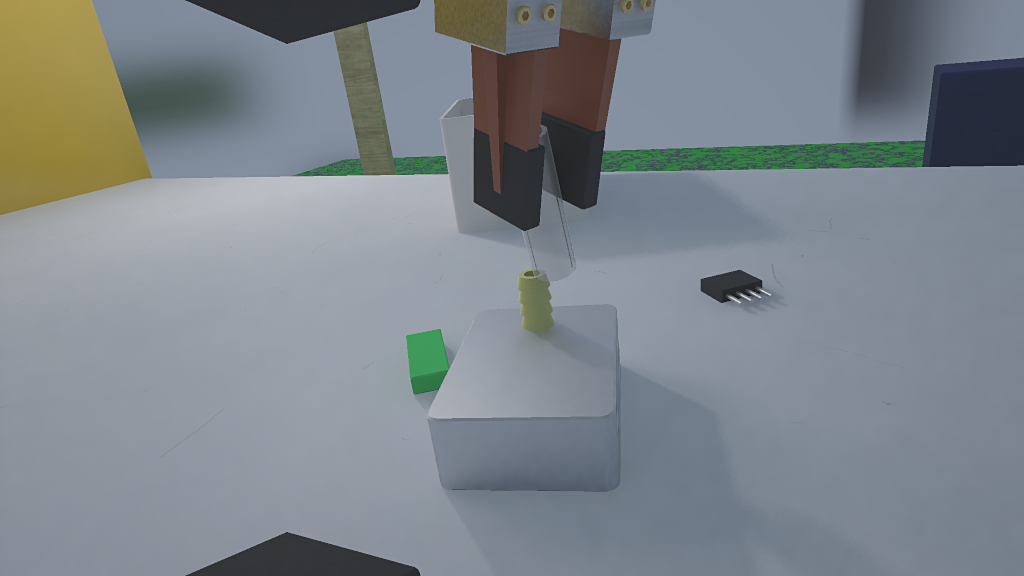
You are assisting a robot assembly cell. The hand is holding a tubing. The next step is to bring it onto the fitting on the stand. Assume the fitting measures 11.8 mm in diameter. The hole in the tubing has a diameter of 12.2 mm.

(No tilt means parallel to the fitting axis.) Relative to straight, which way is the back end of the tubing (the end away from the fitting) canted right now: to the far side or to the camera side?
Camera side

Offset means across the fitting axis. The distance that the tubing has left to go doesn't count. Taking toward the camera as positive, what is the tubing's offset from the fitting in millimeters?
3 mm

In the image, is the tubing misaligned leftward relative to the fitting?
No

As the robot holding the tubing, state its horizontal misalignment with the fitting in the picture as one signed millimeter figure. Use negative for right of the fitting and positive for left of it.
-8 mm

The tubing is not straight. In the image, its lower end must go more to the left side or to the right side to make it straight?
left
